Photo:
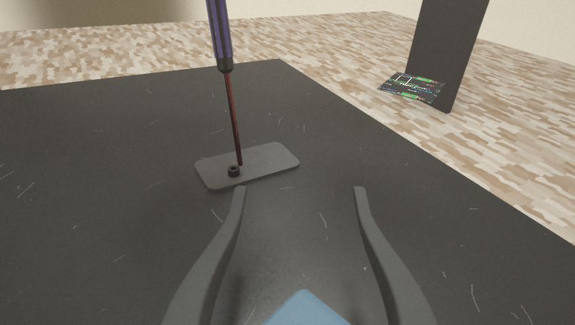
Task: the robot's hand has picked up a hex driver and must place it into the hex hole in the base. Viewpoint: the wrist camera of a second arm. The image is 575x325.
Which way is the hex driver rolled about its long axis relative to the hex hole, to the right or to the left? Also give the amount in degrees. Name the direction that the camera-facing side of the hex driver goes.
Unclear from this view: somewhere between 48 deg left and 32 deg right. I'd look again from closer, or from another side.

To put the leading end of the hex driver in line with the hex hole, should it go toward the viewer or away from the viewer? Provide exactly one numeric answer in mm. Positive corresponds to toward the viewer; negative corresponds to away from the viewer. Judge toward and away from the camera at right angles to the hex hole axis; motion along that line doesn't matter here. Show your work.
Leading end at [240, 165], hex hole at [233, 168]
Gap along the axis ≈ 0.5 mm
Pushed straight in, it lands at [240, 166]
Its miss has a component of 1.8 px away from the viewer
Scale that way ≈ 0.79 px/mm
Offset = 1.8 / 0.79 = 2.3 mm
Answer: 2.3

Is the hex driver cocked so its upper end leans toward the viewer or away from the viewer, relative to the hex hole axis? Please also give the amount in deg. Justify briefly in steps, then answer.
If it were straight, the hex driver would be seen about 55° from end-on
It's seen about 67° from end-on
Its upper end leans 67 - 55 = 12° away from the viewer, so its leading end points toward the viewer
Answer: 12 deg away

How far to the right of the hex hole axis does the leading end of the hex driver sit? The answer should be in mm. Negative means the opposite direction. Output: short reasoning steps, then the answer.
Leading end at [240, 165], hex hole at [233, 168]
Gap along the axis ≈ 0.5 mm
Pushed straight in, it lands at [240, 166]
Its miss has a component of 7.1 px to the right
Scale that way ≈ 1.4 px/mm
Offset = 7.1 / 1.4 = 5.1 mm
Answer: 5.1

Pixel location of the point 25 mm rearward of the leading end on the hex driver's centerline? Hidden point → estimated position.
[235, 132]

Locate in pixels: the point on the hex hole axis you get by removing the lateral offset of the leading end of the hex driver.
[233, 167]

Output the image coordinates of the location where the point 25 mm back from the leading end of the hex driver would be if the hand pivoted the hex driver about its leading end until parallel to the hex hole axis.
[239, 135]
